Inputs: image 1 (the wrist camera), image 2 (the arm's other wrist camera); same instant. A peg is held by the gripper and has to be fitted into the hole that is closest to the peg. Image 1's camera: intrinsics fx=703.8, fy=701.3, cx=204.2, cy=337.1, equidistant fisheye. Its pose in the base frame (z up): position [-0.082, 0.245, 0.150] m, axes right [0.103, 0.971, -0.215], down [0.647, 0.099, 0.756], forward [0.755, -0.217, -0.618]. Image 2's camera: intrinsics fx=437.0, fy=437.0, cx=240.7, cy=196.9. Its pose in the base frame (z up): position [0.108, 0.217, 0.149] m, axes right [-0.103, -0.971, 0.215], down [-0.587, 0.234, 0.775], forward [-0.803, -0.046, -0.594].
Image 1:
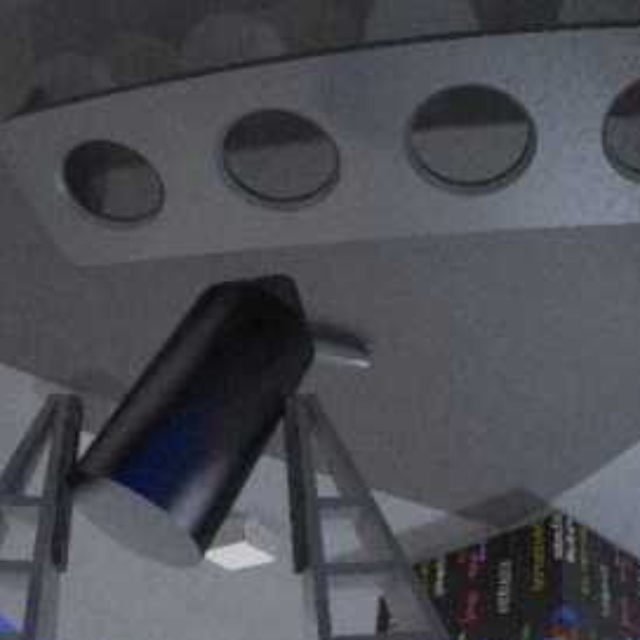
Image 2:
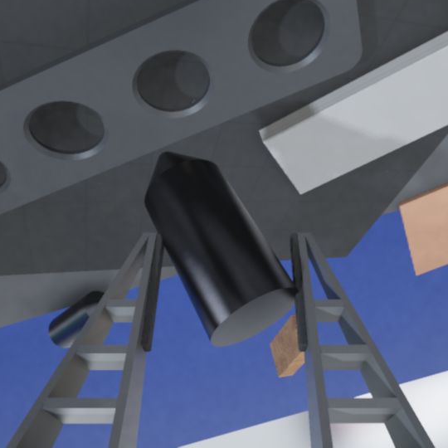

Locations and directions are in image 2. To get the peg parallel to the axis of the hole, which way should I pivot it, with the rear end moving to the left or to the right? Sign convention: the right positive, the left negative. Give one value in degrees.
-15
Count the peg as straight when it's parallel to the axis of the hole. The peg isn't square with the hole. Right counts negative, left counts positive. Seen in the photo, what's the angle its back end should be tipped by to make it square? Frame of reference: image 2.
15°
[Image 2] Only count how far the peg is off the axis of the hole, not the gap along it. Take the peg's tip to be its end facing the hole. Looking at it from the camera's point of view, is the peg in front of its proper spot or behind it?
front
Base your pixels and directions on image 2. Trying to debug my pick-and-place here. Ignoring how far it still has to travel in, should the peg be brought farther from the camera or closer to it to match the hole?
Farther
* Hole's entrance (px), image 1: (276, 162)
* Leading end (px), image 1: (285, 283)
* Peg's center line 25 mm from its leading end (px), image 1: (226, 376)
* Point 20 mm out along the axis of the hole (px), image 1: (262, 219)
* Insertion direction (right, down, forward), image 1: [0.22, -0.76, 0.62]
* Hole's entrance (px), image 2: (174, 86)
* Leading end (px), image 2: (165, 157)
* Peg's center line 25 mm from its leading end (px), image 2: (200, 219)
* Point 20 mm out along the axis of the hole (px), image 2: (182, 125)
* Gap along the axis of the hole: 35.0 mm
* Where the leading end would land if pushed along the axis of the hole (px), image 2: (154, 84)
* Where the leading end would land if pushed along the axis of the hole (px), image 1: (306, 174)
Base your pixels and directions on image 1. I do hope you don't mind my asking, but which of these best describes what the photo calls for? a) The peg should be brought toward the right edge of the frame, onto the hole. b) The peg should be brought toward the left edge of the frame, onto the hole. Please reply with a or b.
b
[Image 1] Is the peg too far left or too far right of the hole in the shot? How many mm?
Right, 7.0 mm
